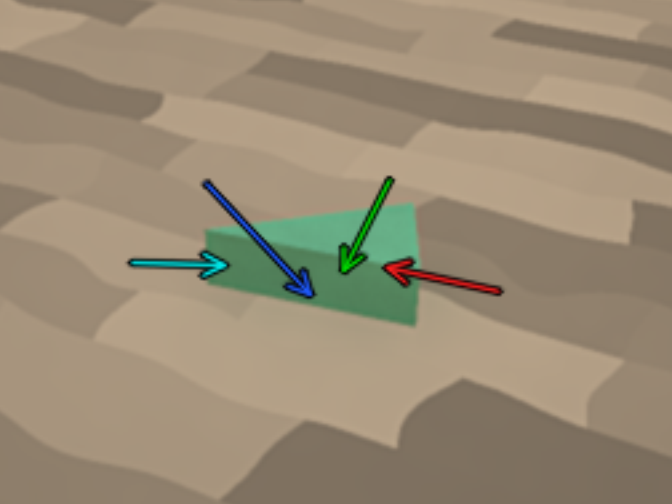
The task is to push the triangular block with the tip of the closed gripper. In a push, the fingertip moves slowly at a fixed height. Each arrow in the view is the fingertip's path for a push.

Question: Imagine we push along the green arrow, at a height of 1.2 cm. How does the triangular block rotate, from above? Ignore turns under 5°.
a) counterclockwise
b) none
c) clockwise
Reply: c
